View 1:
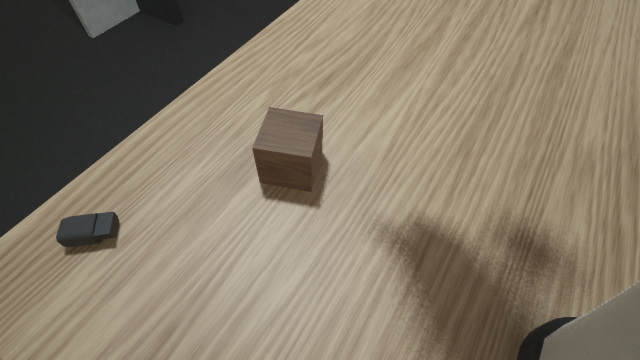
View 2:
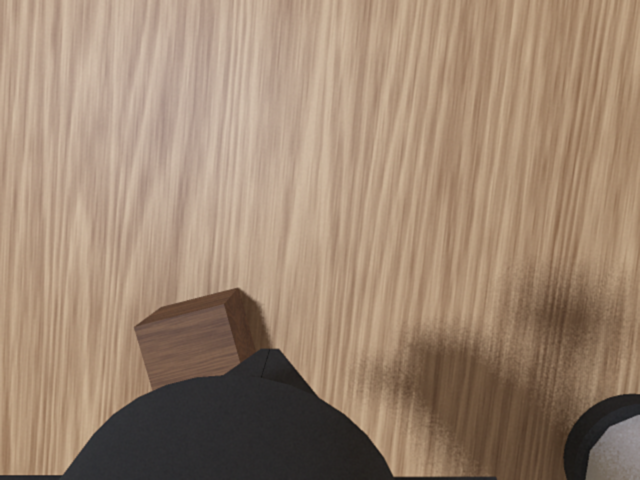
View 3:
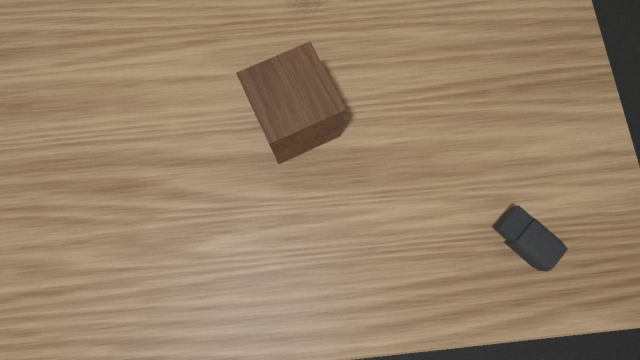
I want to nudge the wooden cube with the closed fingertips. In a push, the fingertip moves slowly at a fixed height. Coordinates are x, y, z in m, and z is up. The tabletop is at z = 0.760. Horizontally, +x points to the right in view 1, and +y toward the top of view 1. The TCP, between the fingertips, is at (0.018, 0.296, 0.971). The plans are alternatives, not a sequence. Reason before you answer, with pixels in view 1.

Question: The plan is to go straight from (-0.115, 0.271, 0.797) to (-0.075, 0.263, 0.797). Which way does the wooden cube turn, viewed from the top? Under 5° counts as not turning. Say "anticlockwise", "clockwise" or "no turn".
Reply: Center of mass: (290, 149)
Path: (230, 150) to (271, 156)
Looking along the push, its line passes 0.021 m right of the center of mass.
Pushing on the right turns it counterclockwise.
Answer: anticlockwise

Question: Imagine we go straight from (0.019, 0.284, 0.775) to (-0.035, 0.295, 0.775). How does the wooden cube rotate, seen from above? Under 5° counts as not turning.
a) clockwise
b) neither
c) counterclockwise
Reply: Center of mass: (290, 149)
Path: (367, 156) to (314, 147)
Looking along the push, its line passes 0.019 m right of the center of mass.
Pushing on the right turns it counterclockwise.
Answer: c

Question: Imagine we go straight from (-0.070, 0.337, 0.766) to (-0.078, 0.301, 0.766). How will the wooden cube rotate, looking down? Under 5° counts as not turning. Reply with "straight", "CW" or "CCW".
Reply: Center of mass: (290, 149)
Path: (283, 124) to (274, 148)
Looking along the push, its line passes 0.023 m right of the center of mass.
Pushing on the right turns it counterclockwise.
Answer: CCW

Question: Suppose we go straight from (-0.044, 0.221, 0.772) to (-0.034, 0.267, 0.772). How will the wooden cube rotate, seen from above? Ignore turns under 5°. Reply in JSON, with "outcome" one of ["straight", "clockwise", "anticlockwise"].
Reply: Center of mass: (290, 149)
Path: (304, 209) to (315, 169)
Looking along the push, its line passes 0.027 m right of the center of mass.
Pushing on the right turns it counterclockwise.
Answer: {"outcome": "anticlockwise"}
